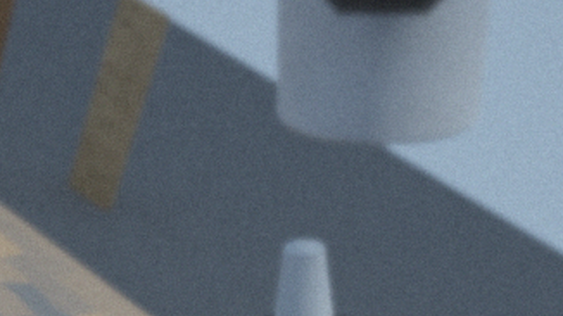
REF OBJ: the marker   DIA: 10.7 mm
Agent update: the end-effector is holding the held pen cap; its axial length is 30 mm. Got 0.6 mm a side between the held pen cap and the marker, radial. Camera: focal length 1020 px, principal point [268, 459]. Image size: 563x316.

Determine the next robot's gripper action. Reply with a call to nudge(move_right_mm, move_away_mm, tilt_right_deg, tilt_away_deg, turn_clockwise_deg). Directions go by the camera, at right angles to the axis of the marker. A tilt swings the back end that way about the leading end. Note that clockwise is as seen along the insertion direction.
nudge(-5.2, 3.6, 0, 0, 0)
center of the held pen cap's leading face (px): [377, 116]
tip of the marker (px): [304, 247]
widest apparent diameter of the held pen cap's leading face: 200 px
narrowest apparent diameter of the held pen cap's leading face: 54 px
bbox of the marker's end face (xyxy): [284, 239, 324, 254]
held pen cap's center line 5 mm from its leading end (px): [380, 41]
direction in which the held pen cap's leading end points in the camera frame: [0.01, 0.83, 0.55]
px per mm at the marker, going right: 12.5
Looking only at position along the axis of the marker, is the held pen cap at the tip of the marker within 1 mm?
no
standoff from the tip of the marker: 11.2 mm
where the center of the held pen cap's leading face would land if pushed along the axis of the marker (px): [370, 265]
